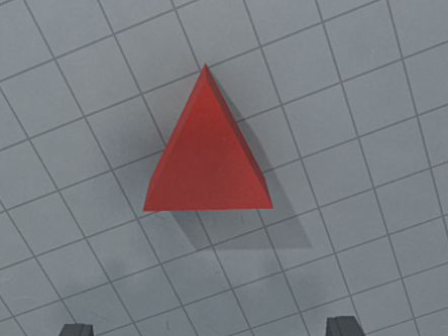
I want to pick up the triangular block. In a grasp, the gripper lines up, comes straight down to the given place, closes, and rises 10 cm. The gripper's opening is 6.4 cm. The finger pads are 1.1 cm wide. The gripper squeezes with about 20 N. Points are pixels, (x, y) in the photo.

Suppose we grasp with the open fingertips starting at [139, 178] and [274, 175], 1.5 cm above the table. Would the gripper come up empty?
No
